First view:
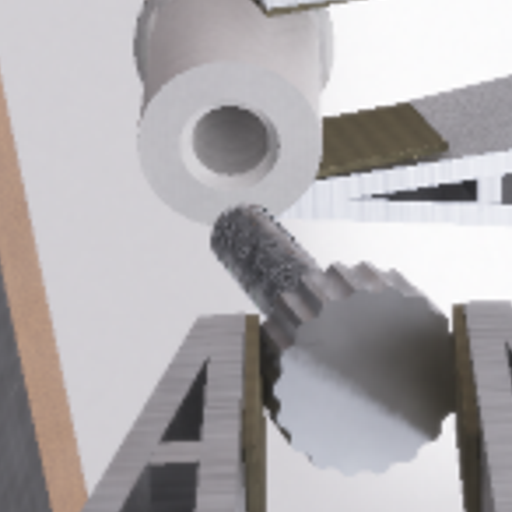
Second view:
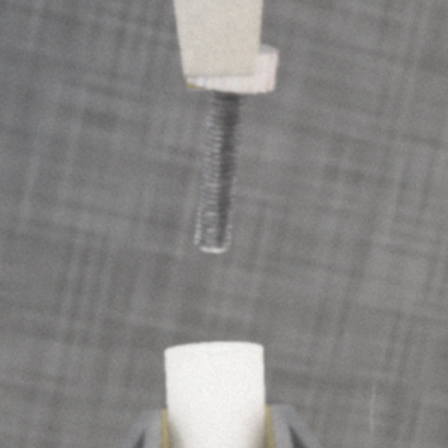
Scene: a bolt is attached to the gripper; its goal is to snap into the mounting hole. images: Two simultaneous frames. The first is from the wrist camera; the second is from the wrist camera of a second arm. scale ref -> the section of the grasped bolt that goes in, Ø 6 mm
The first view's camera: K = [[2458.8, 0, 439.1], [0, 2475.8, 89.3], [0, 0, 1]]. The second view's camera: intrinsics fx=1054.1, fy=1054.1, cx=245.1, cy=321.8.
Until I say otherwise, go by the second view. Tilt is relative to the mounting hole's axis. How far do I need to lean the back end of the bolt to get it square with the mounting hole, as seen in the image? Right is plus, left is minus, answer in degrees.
-8°
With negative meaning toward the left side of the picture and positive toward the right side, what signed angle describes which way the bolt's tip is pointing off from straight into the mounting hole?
-8°
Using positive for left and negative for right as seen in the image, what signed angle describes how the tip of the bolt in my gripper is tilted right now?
8°
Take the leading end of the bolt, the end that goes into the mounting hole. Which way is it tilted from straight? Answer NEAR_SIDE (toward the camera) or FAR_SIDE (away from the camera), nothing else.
FAR_SIDE
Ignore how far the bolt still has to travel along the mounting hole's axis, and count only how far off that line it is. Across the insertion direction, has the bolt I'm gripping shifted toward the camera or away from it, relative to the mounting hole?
It has shifted toward the camera.
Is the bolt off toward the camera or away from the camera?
toward the camera
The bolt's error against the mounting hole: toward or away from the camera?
Toward
